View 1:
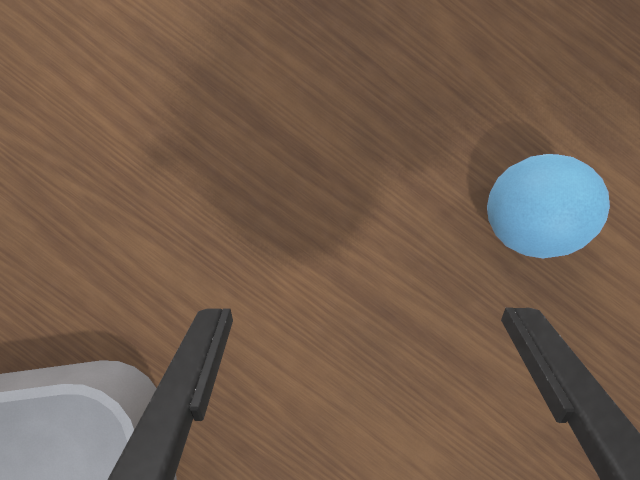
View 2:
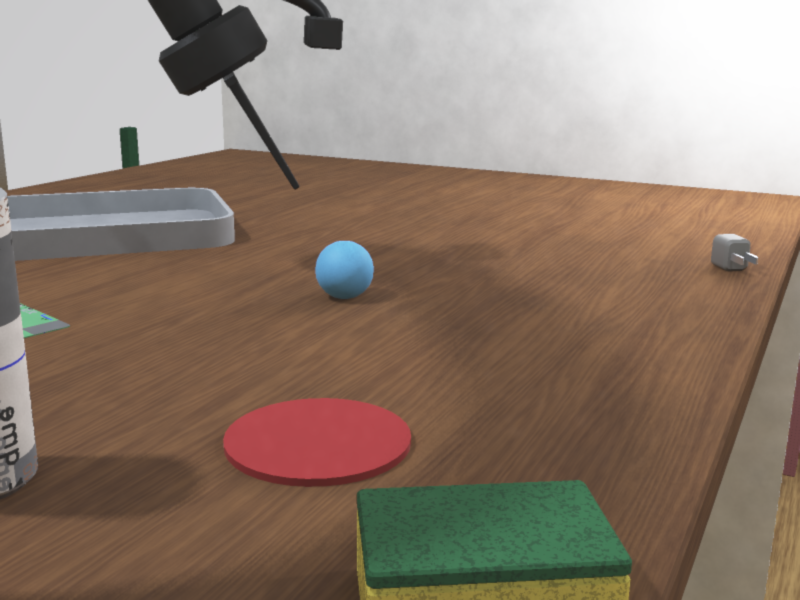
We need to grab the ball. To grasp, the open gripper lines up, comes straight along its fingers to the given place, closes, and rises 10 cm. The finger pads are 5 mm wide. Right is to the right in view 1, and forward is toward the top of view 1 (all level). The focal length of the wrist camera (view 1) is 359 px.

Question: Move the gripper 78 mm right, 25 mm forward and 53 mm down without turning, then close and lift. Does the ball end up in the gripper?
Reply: Yes
